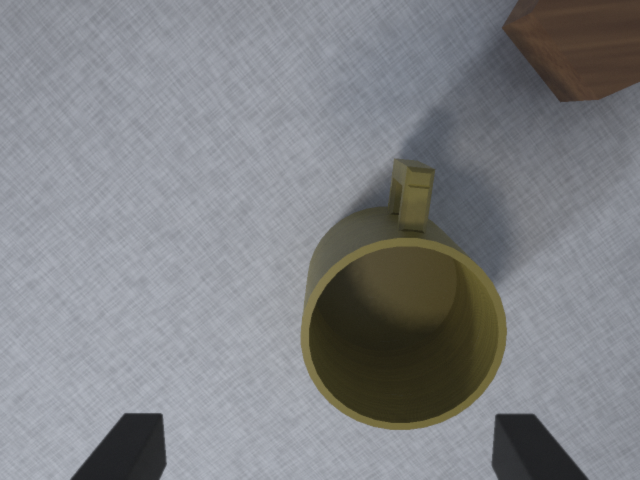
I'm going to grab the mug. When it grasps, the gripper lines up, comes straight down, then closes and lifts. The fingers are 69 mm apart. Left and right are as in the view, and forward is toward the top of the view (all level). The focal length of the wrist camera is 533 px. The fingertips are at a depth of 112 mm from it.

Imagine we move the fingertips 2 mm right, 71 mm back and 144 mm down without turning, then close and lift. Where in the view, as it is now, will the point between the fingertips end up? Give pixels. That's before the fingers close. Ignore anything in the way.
(330, 396)

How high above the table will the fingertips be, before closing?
48 mm

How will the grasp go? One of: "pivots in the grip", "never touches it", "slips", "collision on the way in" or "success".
collision on the way in

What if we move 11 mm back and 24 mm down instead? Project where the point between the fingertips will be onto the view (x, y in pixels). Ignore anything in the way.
(328, 423)

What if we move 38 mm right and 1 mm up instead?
(509, 444)

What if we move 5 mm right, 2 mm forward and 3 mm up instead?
(351, 440)

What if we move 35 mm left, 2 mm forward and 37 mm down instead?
(200, 353)

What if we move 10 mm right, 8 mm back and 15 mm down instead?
(371, 434)

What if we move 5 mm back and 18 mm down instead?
(328, 415)
